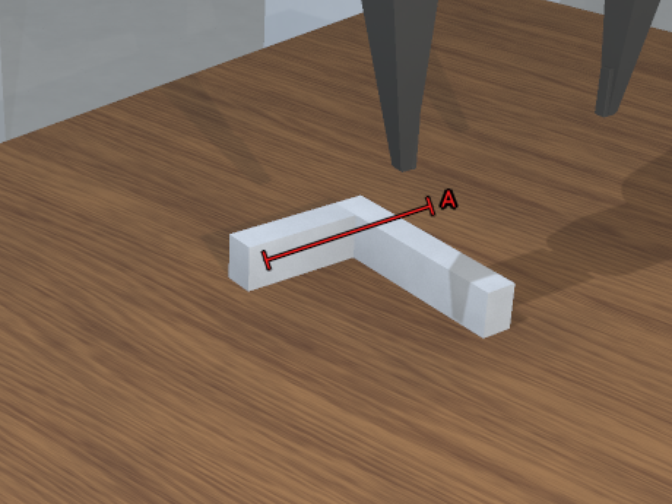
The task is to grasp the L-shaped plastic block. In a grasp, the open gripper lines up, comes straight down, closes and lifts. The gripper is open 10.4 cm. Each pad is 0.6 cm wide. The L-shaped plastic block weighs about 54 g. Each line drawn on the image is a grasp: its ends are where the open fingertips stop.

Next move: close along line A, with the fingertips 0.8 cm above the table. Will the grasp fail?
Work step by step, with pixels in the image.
Open fingertips: (266, 260) and (430, 206)
Way in: a finger hits the L-shaped plastic block at (266, 236).
Answer: Yes
